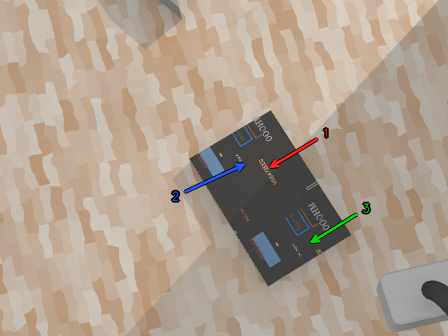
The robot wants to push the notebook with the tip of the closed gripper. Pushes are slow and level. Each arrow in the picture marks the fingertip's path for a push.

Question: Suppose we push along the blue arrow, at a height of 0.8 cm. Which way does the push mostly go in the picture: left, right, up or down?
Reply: right

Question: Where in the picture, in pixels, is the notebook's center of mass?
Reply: [269, 197]

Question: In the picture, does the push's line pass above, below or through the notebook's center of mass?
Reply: Above it

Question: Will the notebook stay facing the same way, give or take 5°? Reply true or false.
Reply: false
